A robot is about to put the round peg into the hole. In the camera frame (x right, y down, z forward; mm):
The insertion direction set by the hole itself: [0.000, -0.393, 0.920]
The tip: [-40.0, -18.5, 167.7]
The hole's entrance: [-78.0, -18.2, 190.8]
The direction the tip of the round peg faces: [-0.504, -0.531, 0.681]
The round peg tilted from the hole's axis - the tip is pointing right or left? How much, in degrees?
left, 30.3°

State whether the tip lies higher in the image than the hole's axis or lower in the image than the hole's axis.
higher

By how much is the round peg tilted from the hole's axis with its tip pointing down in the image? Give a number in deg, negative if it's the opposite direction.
-12.7

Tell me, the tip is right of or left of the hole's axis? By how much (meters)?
right, 0.0380 m
